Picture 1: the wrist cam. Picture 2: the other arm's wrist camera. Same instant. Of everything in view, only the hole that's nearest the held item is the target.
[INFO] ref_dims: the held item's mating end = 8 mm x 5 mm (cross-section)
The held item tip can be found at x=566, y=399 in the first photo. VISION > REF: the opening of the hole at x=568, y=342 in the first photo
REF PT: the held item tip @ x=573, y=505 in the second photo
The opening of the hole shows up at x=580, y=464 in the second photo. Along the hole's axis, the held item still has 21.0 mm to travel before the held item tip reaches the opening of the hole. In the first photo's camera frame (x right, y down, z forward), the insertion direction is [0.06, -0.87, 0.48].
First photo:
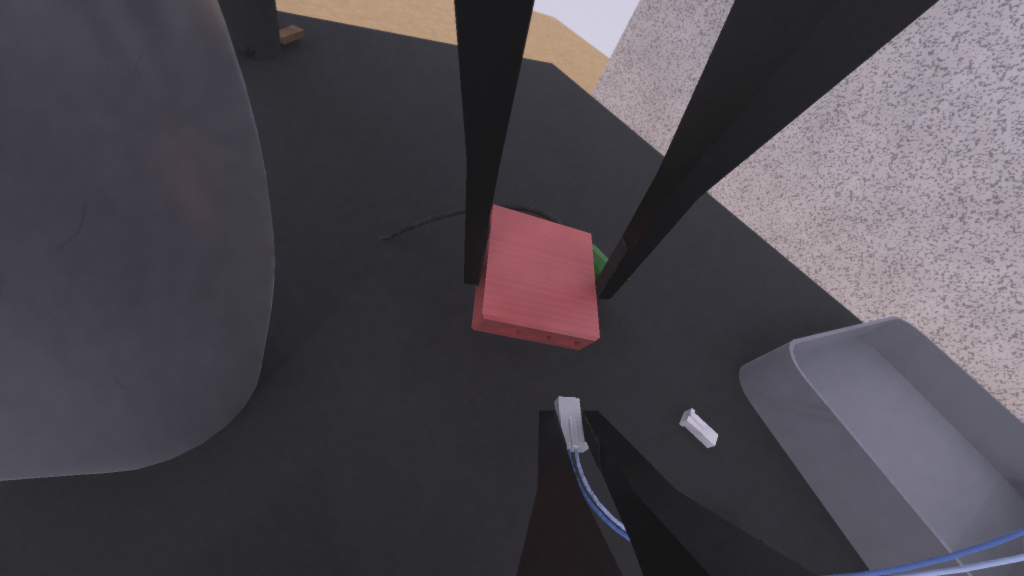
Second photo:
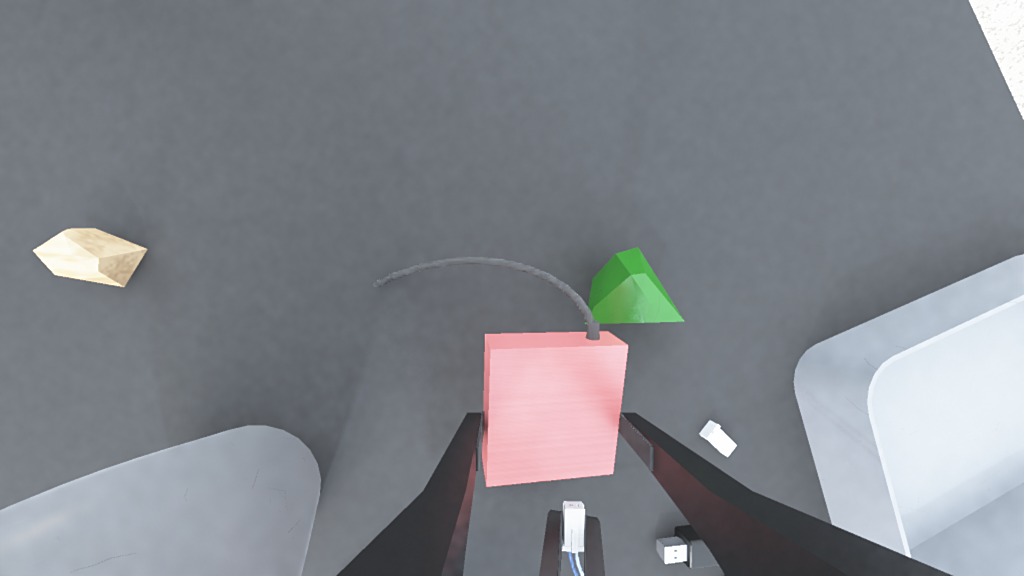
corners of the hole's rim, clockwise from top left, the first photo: x=555, y=342, x=562, y=338, x=581, y=342, x=574, y=346
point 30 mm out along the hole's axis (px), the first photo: x=571, y=425
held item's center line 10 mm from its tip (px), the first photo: x=569, y=427
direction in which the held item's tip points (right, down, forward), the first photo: [0.01, -0.78, 0.62]
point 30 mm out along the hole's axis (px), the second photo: x=574, y=529
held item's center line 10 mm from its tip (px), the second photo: x=573, y=529
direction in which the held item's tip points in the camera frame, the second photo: [0.02, -1.00, -0.03]
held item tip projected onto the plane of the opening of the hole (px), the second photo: x=578, y=459
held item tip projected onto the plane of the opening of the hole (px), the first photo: x=564, y=344
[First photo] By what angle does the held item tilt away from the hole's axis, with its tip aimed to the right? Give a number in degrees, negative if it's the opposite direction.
-4
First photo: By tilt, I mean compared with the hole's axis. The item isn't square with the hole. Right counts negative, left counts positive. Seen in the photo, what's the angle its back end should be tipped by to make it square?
4°
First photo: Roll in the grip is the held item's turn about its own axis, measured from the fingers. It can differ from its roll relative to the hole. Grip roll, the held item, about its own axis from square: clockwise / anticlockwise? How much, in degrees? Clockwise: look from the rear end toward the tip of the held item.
12° clockwise
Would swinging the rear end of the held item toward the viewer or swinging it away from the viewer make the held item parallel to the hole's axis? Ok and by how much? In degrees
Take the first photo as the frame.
9° away
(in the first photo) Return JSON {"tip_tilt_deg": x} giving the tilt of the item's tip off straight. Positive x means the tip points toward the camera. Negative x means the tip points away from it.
{"tip_tilt_deg": -9}
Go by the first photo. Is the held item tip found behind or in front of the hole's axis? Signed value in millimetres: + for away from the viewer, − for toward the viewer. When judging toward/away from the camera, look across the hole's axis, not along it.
+2.2
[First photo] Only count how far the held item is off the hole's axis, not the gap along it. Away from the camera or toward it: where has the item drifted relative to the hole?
Away from it
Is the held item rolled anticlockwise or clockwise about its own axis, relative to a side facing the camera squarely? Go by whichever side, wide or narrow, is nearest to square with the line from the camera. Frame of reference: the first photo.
clockwise
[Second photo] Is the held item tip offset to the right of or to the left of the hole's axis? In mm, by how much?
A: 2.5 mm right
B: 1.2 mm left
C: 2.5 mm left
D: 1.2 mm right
B
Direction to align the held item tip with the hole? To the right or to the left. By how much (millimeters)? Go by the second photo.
1.2 mm right
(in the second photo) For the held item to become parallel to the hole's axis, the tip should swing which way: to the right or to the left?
right
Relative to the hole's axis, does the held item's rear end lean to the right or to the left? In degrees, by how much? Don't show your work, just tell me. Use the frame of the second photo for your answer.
4° right
